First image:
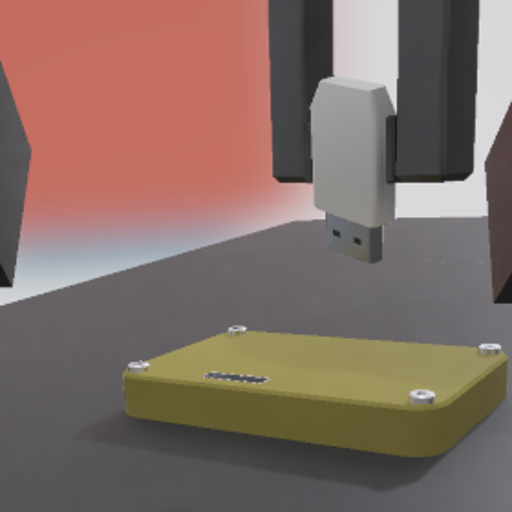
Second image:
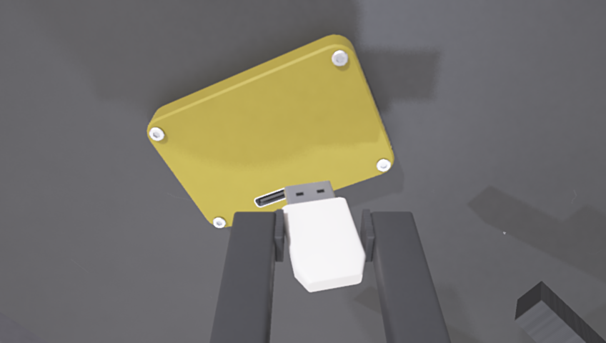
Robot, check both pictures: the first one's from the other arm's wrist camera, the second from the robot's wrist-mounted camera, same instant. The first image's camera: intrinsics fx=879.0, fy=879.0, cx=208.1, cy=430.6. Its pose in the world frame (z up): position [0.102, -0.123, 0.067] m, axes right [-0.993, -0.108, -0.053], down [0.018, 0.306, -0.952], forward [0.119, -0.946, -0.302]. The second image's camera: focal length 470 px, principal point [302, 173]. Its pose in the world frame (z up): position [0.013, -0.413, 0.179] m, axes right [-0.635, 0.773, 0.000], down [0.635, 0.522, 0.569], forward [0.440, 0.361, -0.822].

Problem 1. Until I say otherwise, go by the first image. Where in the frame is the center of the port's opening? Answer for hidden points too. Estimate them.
[235, 377]
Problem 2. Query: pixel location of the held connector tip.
[353, 253]
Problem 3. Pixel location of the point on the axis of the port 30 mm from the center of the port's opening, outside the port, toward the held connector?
[229, 259]
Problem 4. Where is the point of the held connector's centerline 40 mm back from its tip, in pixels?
[352, 85]
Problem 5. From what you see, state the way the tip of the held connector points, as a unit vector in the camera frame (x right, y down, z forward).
[0.10, 0.83, 0.55]
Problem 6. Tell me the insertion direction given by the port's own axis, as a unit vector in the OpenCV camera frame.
[0.05, 0.95, 0.30]
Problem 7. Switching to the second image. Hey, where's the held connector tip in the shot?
[307, 186]
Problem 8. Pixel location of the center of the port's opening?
[274, 197]
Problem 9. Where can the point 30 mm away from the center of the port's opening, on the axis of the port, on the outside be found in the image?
[270, 243]
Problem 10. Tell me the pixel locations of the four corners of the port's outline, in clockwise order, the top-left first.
[253, 199], [289, 186], [294, 194], [258, 207]
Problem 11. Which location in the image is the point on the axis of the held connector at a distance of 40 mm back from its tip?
[334, 281]
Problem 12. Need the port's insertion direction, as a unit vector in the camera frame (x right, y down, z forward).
[0.00, -0.57, 0.82]
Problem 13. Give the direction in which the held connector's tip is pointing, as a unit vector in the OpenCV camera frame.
[-0.21, -0.71, 0.68]
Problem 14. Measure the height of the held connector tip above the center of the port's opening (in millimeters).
29.6 mm
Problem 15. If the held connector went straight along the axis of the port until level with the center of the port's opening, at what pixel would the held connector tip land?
[306, 144]
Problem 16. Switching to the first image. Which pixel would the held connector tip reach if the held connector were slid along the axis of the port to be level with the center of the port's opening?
[354, 368]
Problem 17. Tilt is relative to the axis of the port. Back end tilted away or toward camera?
toward
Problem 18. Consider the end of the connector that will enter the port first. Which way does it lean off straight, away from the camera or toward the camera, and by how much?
Away from the camera, 16.4°
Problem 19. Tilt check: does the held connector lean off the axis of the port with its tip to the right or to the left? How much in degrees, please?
right, 1.5 degrees
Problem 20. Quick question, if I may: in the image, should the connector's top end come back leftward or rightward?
It should come back 1.5° rightward.
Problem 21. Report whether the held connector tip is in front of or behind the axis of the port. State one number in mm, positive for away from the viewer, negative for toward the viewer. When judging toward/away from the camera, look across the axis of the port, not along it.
+5.6
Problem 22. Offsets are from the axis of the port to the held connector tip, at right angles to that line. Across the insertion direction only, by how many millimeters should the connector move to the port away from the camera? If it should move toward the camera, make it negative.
-5.6 mm
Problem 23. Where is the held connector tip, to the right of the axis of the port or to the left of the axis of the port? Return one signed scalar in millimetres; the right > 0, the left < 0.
+30.6
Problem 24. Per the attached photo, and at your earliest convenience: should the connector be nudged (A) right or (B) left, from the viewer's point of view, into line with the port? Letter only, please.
B
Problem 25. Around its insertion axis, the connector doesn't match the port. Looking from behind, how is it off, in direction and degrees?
Clockwise by 23.6°
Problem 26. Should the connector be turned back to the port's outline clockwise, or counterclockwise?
counterclockwise
